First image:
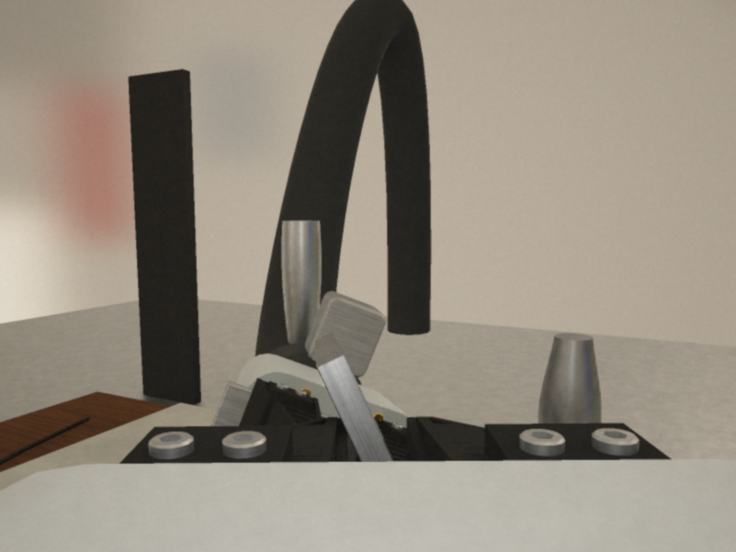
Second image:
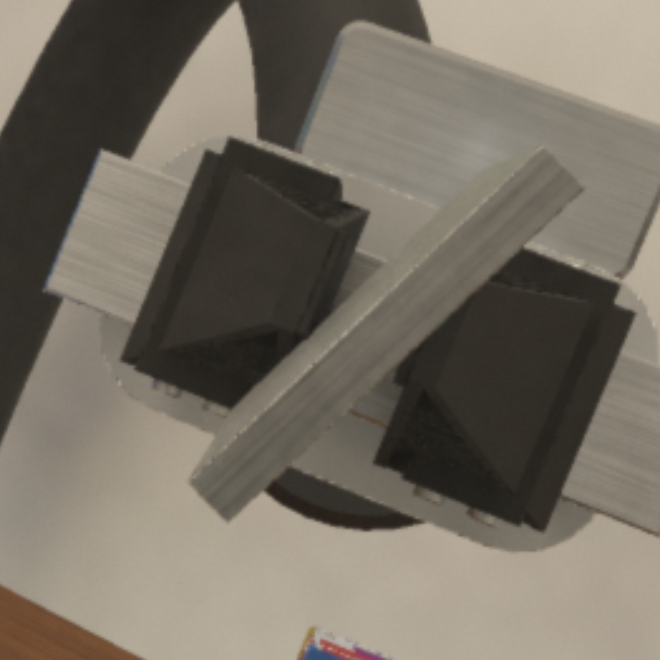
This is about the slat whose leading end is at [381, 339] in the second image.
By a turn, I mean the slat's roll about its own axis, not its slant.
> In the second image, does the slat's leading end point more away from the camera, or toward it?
Toward

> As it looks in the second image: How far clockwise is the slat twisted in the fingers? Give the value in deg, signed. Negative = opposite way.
24

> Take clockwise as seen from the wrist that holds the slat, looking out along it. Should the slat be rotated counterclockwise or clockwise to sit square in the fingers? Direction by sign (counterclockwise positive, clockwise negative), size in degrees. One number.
-24
